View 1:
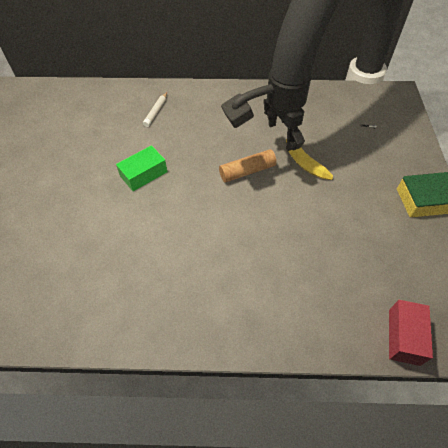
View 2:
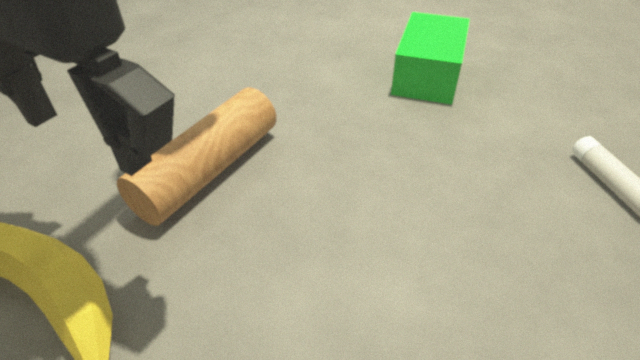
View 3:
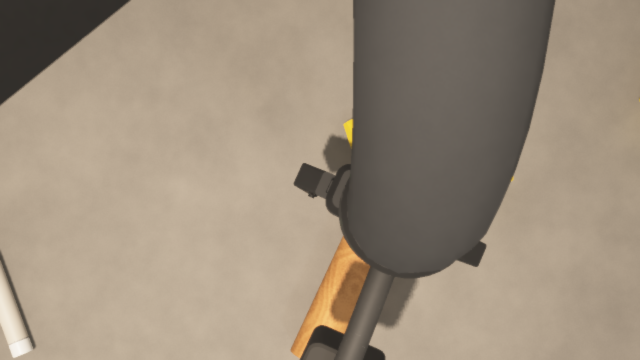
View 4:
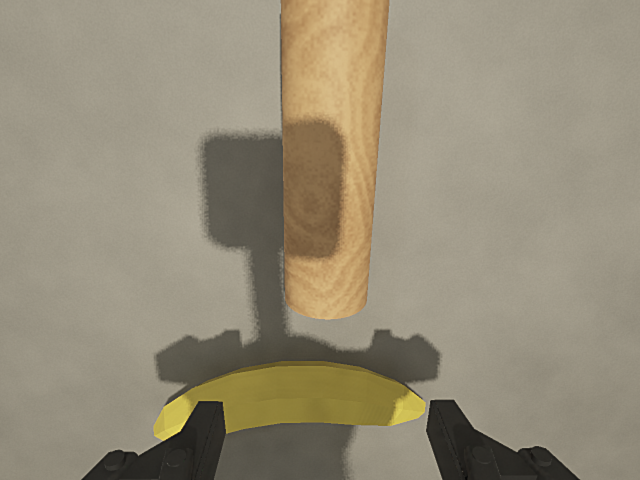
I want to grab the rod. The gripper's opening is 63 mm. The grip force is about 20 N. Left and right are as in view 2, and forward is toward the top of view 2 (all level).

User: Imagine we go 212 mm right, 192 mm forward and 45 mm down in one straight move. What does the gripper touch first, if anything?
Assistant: The block
